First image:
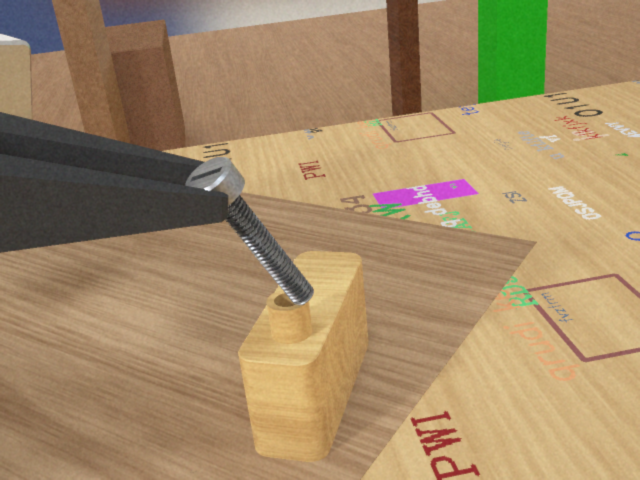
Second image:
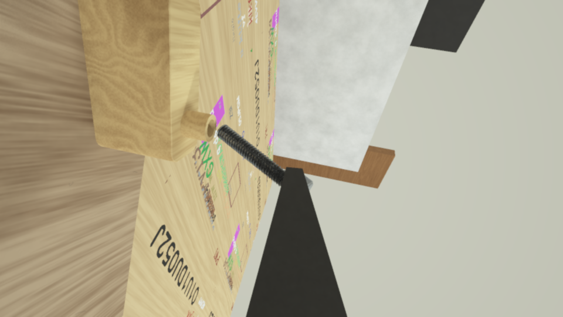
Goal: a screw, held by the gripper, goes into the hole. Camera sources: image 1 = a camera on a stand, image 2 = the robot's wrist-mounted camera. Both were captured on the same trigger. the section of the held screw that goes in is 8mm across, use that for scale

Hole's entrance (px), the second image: (211, 128)
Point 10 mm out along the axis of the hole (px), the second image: (230, 132)
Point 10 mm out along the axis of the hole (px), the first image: (283, 272)
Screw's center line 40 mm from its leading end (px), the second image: (281, 177)
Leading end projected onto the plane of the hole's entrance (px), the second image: (216, 129)
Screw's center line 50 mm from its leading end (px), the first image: (213, 183)
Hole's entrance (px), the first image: (287, 299)
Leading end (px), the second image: (221, 130)
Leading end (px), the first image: (303, 296)

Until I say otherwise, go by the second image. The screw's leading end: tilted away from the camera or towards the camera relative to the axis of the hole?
Away

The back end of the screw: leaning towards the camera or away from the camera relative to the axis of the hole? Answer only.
Towards
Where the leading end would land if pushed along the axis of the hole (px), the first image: (304, 304)

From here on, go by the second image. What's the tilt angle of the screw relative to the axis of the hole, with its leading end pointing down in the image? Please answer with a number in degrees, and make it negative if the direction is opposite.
-24

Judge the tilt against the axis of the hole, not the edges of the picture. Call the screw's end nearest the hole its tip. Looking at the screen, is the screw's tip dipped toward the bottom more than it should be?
No

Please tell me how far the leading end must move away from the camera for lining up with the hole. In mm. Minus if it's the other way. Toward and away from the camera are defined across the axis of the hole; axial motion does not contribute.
-6.8
